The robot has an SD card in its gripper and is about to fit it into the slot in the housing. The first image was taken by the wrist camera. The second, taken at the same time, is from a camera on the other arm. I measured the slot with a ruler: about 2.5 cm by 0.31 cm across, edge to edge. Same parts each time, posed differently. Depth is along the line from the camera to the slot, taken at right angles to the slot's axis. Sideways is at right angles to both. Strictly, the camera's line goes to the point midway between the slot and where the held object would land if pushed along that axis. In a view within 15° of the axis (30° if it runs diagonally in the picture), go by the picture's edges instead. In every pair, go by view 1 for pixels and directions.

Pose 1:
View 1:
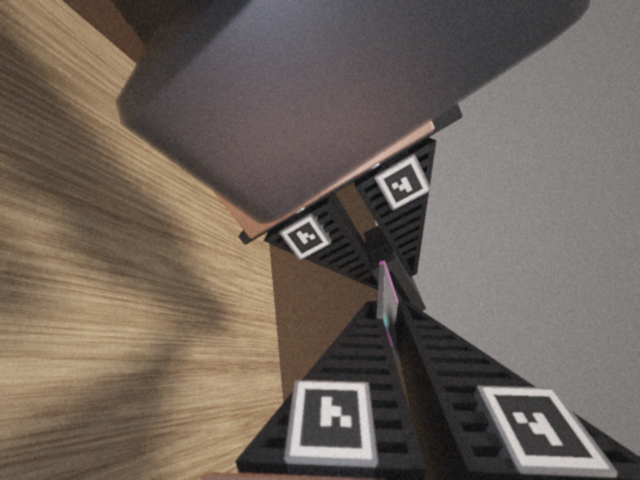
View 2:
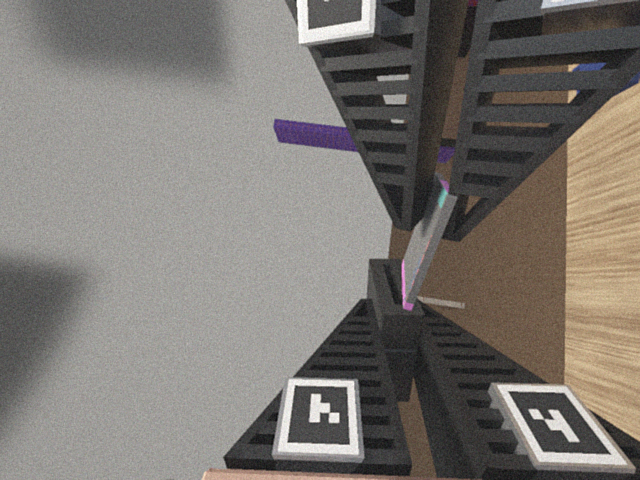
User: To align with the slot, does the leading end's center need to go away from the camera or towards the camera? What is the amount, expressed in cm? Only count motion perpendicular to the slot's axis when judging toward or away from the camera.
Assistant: 1.2 cm away
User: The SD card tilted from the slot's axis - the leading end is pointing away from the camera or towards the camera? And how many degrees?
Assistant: 0 degrees
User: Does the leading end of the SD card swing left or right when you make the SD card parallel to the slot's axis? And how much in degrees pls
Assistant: 11 degrees left
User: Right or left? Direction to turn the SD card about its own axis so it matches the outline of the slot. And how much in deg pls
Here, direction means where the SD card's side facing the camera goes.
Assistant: 11 degrees left
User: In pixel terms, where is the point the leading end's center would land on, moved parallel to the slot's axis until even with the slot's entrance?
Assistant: [386, 272]
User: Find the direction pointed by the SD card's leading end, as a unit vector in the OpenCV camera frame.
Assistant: [0.21, -0.52, 0.83]
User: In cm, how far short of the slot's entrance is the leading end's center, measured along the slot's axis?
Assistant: 0.7 cm

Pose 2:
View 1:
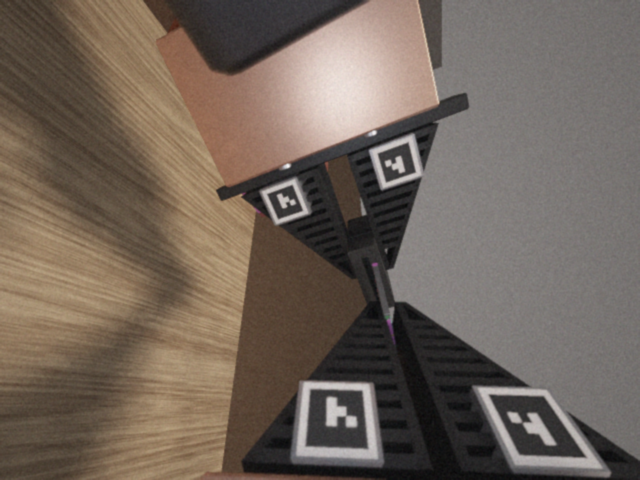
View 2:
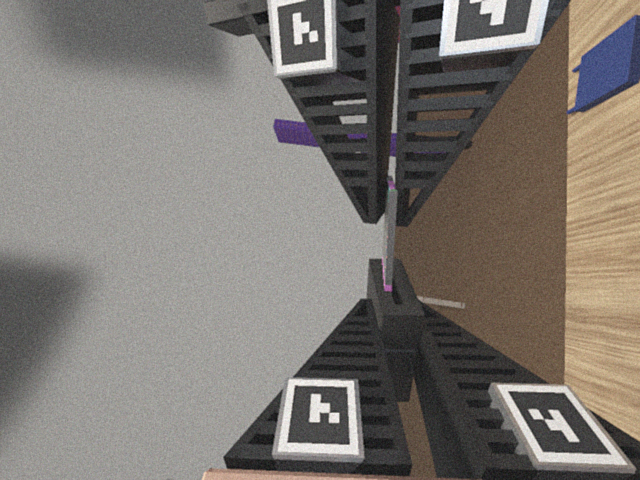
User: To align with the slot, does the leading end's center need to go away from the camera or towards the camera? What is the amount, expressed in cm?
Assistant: 0.1 cm towards
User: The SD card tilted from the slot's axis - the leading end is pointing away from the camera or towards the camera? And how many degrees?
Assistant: 2 degrees towards
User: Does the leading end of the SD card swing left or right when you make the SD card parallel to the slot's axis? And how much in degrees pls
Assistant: 2 degrees right
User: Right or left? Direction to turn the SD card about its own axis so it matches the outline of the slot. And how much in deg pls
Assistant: 7 degrees left
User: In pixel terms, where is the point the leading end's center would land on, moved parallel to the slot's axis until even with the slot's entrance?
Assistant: [378, 281]
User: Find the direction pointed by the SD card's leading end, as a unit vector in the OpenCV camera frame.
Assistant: [0.04, -0.46, 0.89]
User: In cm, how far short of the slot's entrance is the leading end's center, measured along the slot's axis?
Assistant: 0.3 cm
